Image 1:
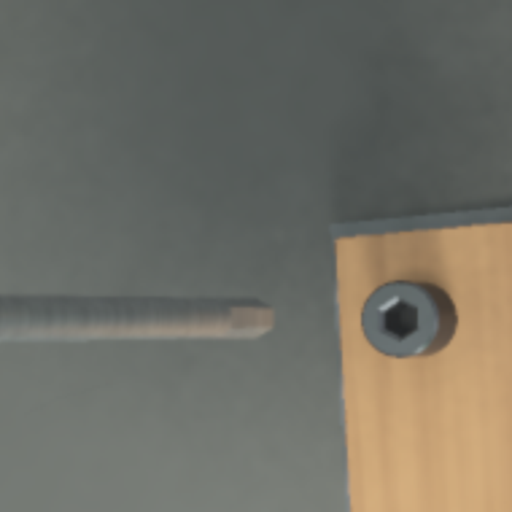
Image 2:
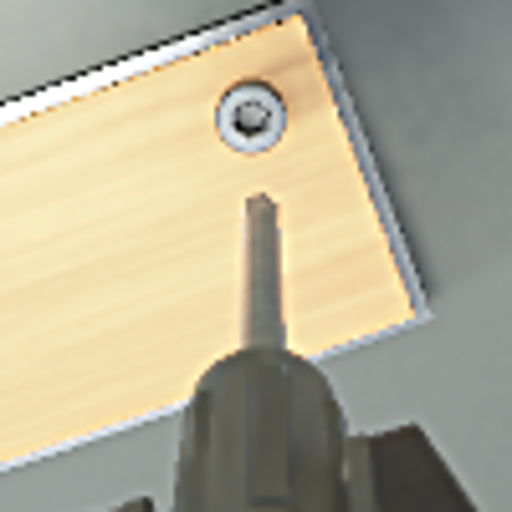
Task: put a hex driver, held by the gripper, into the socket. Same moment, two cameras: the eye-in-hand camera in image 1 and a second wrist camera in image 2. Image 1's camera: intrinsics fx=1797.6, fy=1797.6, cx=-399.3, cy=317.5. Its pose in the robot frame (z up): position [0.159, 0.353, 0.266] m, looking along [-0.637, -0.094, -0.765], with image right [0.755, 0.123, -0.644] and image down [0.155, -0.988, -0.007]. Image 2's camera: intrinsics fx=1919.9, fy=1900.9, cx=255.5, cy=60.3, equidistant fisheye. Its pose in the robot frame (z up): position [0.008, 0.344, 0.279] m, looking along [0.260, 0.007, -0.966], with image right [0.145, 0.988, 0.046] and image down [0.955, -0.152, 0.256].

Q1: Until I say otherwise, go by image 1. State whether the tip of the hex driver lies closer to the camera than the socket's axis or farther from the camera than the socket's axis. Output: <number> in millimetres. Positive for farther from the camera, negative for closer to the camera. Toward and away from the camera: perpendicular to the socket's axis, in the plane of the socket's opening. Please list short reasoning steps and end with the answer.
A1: Leading end at (257, 317), socket at (397, 319)
Gap along the axis ≈ 44.9 mm
Pushed straight in, it lands at (426, 317)
Its miss has a component of 28.7 px closer to the camera
Scale that way ≈ 7.65 px/mm
Offset = 28.7 / 7.65 = 3.8 mm
Final answer: -3.8

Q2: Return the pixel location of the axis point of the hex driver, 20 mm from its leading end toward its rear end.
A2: (165, 317)

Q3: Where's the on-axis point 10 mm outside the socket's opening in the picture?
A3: (363, 319)

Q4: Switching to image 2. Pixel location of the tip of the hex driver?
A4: (260, 209)

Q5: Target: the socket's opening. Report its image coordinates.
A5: (251, 119)

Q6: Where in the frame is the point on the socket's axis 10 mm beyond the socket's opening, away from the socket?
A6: (250, 131)

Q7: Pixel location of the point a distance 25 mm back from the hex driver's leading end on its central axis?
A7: (261, 258)

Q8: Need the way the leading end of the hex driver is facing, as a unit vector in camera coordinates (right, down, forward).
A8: [0.00, -0.14, 0.99]

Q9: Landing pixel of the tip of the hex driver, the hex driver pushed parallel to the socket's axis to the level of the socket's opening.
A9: (260, 143)

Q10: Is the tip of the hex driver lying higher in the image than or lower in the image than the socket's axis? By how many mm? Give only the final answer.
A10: 3.5 mm lower

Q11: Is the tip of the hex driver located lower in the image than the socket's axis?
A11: yes

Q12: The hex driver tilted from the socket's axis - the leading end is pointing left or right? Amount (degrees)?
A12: 0°
